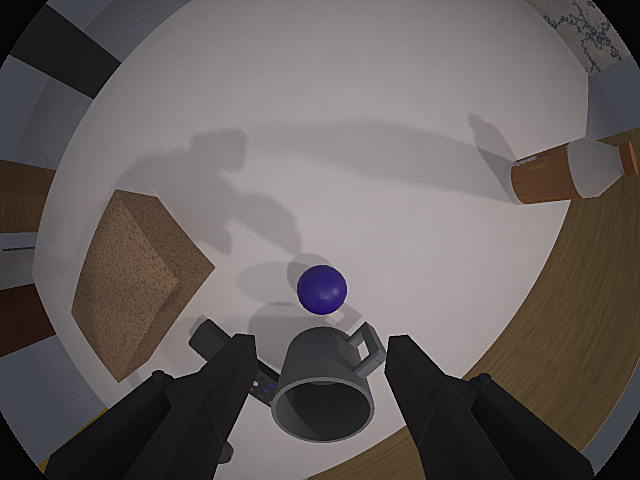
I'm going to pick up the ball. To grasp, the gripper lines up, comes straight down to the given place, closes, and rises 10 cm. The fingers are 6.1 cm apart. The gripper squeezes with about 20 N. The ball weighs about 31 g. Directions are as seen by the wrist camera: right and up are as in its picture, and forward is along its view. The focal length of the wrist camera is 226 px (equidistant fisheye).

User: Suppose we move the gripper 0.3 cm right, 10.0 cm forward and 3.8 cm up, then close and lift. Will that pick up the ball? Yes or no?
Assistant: No

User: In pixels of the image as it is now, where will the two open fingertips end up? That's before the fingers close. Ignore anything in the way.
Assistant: (288, 258) and (359, 258)

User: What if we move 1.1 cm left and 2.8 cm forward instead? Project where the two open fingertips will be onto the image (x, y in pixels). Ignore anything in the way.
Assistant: (250, 330) and (354, 334)

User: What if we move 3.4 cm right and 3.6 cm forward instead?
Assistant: (327, 329) and (421, 324)

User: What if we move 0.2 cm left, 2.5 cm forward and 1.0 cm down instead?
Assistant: (266, 348) and (371, 349)
